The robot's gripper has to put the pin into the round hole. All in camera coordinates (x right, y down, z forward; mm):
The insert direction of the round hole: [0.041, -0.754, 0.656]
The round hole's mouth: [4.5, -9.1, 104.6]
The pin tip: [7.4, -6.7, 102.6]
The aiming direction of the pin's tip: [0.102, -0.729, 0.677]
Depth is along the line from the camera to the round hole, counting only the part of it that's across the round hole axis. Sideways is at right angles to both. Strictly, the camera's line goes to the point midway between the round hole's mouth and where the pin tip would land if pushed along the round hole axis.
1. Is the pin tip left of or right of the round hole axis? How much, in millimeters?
3.0 mm right
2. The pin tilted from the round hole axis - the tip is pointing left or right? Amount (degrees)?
3° right
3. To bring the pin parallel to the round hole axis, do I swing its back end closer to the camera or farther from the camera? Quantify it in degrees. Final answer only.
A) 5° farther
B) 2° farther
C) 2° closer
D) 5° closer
B
